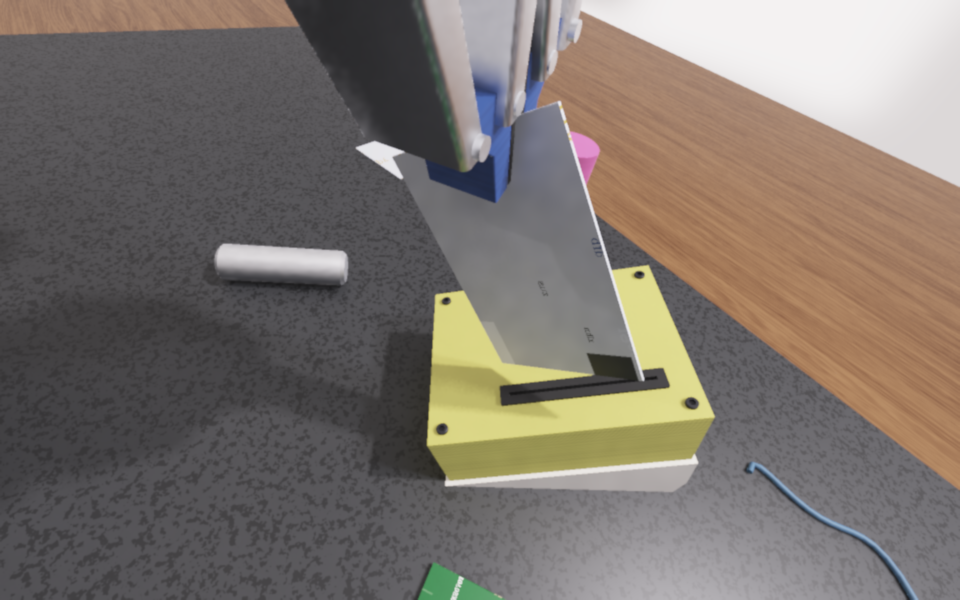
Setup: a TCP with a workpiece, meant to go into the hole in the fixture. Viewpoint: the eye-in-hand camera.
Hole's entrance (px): (581, 385)
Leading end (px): (565, 370)
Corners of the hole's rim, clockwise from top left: (511, 392), (654, 376), (655, 379), (511, 395)
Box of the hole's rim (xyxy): [511, 376, 655, 395]
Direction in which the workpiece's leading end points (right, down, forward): [0.40, 0.77, 0.50]
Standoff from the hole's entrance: 11.9 mm
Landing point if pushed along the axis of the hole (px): (565, 387)
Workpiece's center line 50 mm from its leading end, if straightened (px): (562, 269)

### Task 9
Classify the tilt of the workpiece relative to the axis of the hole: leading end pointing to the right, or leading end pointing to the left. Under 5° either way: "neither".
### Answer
Right

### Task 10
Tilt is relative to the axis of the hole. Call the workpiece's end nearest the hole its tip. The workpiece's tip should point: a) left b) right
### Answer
a

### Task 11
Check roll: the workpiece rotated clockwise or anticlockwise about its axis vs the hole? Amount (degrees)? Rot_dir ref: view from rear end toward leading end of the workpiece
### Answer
Clockwise, 29.8°

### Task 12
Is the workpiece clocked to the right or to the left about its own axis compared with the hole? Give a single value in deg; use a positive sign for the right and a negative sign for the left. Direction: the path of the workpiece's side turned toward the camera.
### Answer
-29.8

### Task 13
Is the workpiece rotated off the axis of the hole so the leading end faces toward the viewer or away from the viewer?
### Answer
Toward

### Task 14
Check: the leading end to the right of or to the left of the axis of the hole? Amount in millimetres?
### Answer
Left, 5.9 mm
